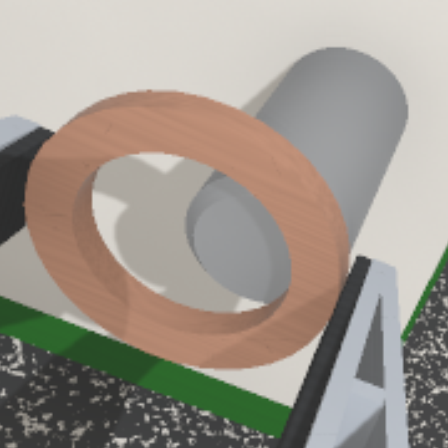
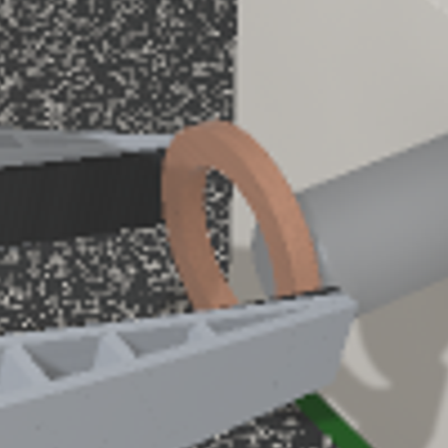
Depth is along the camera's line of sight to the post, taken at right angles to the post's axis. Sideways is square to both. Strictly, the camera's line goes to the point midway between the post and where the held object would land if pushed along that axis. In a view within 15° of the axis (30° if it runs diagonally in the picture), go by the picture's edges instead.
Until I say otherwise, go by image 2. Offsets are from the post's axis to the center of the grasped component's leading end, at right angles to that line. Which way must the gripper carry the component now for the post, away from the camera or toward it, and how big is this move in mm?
Toward the camera, 6 mm.
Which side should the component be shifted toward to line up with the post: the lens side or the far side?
the lens side
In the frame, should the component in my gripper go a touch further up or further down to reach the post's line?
down
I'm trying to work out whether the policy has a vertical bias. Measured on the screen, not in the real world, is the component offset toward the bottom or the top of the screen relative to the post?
Top
